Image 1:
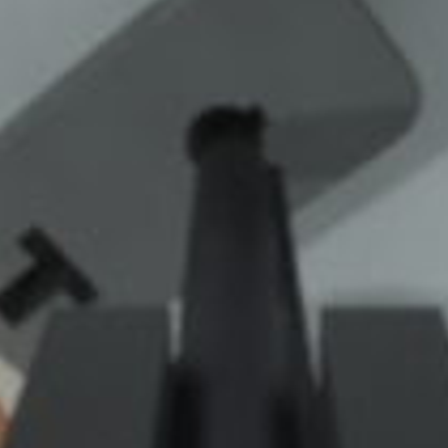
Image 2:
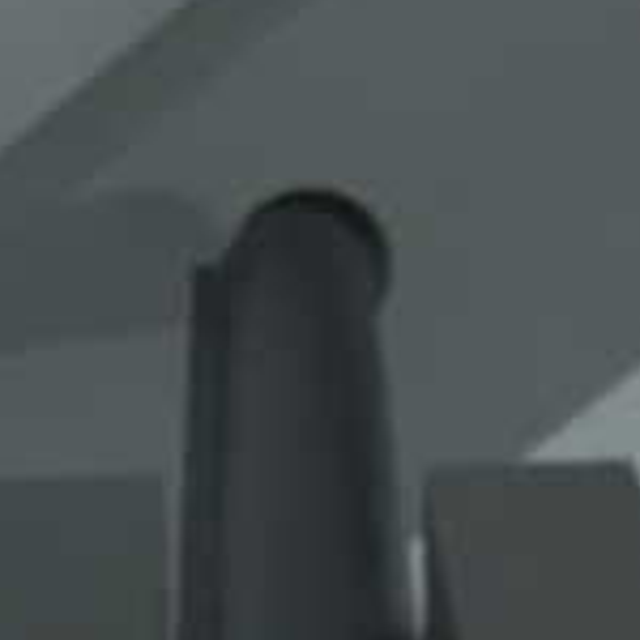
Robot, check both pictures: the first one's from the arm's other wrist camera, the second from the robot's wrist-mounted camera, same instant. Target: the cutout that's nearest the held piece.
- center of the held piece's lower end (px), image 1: (232, 173)
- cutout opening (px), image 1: (224, 142)
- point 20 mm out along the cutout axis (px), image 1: (221, 184)
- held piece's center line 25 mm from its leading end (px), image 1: (232, 231)
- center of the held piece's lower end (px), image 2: (294, 280)
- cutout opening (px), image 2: (310, 267)
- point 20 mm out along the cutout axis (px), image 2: (320, 351)
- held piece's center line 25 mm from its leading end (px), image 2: (302, 403)
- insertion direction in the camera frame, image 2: [-0.03, -0.22, 0.98]
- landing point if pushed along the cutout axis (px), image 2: (290, 243)
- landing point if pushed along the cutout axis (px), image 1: (233, 154)
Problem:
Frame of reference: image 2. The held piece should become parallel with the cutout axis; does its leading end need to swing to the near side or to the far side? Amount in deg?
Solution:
1° to the far side
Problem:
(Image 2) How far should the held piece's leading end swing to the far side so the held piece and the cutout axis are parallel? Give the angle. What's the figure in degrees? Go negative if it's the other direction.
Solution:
1
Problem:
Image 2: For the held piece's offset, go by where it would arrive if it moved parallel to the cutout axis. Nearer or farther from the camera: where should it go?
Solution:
farther
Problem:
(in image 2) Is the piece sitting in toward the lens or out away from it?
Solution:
in
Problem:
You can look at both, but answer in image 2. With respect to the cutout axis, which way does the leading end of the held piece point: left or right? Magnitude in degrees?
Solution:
1° right
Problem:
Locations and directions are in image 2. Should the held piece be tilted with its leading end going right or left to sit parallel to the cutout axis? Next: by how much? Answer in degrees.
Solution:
1° left
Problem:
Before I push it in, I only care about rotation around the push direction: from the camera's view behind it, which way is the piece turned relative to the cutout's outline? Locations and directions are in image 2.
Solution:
Clockwise
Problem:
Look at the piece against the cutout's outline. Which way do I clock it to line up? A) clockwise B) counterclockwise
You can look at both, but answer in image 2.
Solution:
B
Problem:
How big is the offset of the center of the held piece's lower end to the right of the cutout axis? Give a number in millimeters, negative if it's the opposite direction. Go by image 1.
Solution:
2
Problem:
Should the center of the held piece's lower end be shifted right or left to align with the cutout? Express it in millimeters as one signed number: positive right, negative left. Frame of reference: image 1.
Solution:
-2
